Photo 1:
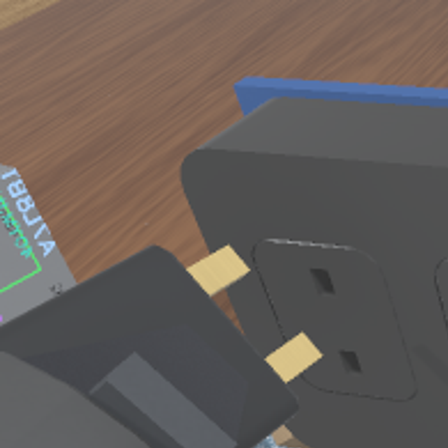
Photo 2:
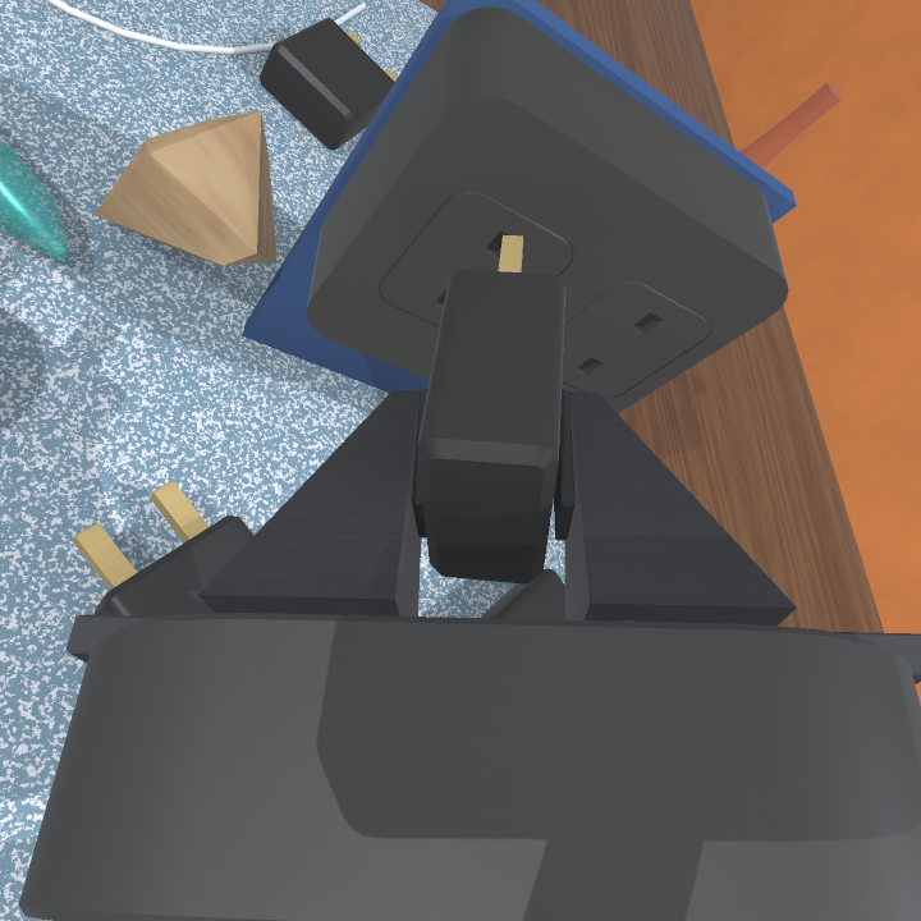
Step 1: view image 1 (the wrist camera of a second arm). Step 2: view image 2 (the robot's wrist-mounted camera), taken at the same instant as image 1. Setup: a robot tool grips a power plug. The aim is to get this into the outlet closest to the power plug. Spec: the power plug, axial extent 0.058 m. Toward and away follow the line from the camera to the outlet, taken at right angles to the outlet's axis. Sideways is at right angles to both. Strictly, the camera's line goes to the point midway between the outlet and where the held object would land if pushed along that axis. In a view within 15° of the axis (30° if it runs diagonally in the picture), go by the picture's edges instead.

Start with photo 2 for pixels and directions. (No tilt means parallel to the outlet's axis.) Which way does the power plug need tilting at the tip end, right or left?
Left

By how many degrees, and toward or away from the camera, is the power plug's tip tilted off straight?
7 degrees, away from the camera.

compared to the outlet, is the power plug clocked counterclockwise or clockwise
counterclockwise

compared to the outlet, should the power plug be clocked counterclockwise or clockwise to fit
clockwise

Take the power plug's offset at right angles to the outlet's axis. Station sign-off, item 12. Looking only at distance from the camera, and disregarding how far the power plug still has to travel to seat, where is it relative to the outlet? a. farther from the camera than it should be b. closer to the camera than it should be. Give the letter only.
b

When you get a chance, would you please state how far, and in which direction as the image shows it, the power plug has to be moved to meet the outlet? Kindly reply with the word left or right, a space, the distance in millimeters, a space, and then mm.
left 8.5 mm

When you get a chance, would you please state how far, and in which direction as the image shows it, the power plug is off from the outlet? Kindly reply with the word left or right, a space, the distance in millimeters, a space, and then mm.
right 8.5 mm

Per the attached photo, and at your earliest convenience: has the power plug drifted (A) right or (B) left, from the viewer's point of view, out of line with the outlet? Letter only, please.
A
